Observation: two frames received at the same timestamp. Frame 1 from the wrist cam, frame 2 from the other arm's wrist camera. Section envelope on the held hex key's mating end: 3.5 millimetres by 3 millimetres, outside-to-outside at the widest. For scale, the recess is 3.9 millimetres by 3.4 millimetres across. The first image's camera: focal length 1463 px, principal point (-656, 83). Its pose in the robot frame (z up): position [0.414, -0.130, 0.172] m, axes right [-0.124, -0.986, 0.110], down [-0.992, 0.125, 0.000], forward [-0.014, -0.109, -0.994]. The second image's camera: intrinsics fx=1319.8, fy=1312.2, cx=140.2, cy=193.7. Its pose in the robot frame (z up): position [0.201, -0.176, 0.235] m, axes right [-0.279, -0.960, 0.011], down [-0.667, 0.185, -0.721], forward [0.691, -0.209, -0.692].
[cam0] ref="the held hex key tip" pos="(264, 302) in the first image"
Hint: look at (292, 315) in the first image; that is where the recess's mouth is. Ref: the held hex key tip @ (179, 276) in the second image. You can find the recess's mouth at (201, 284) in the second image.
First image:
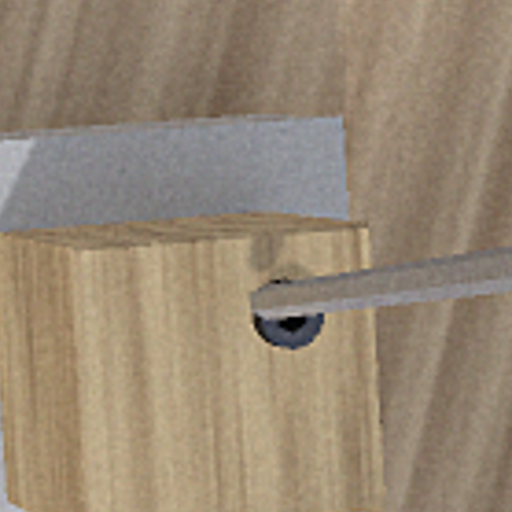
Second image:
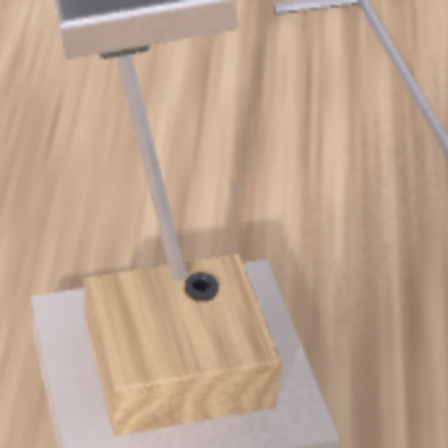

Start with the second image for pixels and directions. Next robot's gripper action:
Swing the held hex key's rear end 14° to the right and 10° toward the viewer, pivoting on its tip. Turn it 4° anticlockwise, as seen from its rear end. Shift the held hex key 5 mm to the right and 1 mm toward the viewer. Then push it straight in.
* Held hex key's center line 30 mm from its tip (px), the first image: (452, 276)
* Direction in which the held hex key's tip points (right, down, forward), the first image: [0.09, 0.22, 0.97]
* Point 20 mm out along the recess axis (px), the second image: (205, 217)
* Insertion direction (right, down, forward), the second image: [-0.01, 0.72, 0.69]
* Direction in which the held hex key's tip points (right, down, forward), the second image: [0.21, 0.82, 0.53]
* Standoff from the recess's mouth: 2 mm
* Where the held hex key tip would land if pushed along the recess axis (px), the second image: (178, 281)
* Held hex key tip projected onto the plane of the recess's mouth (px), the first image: (253, 300)
